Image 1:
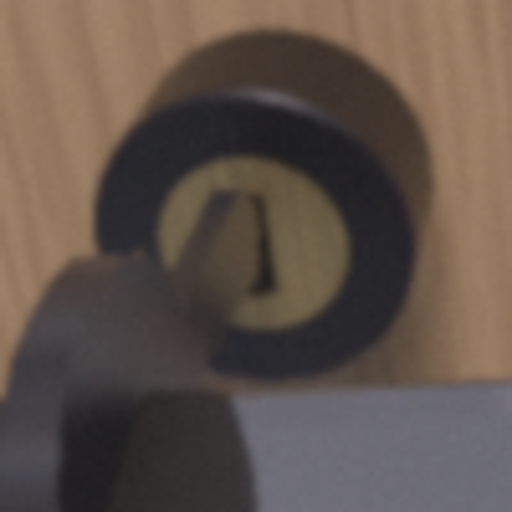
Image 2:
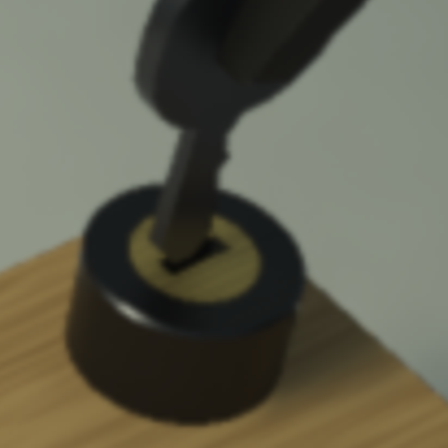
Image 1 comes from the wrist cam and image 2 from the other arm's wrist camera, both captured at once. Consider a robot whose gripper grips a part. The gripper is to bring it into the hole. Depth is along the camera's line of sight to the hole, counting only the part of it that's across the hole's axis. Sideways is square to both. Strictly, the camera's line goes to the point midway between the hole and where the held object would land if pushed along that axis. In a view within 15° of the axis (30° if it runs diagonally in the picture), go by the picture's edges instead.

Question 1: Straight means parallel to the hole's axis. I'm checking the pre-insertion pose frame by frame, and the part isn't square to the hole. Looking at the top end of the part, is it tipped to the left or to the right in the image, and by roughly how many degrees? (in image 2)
To the right, about 3°

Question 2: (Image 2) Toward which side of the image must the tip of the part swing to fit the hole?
Right

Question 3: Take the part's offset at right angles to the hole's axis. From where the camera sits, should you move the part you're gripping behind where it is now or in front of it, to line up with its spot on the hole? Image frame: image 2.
Behind

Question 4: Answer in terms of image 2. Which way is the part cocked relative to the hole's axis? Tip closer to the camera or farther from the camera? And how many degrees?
closer, 1 degree
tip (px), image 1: (243, 218)
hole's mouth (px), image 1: (253, 245)
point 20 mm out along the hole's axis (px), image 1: (194, 379)
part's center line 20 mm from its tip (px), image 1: (176, 366)
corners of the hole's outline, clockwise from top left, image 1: (226, 194), (262, 193), (280, 294), (245, 296)
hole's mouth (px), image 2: (194, 255)
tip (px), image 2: (175, 254)
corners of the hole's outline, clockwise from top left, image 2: (156, 261), (215, 234), (232, 249), (172, 277)
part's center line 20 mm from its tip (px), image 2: (219, 114)
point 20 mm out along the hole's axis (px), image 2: (226, 117)
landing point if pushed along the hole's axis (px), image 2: (173, 264)
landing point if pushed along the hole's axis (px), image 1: (247, 209)

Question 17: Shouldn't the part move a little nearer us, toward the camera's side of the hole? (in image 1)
No

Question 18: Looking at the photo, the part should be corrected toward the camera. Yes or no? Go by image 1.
No
